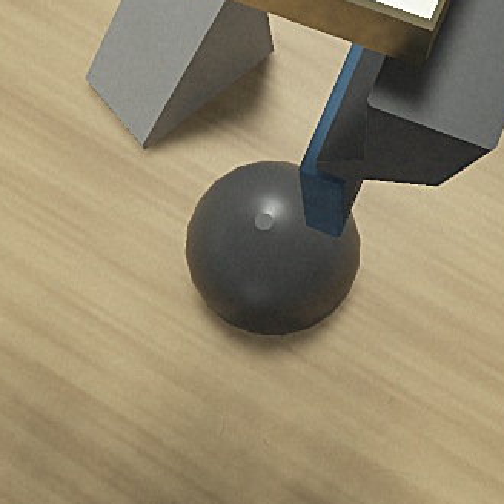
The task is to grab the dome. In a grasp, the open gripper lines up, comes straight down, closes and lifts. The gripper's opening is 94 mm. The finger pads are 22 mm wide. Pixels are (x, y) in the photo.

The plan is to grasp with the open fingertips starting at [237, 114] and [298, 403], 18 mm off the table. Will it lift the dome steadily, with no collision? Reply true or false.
false
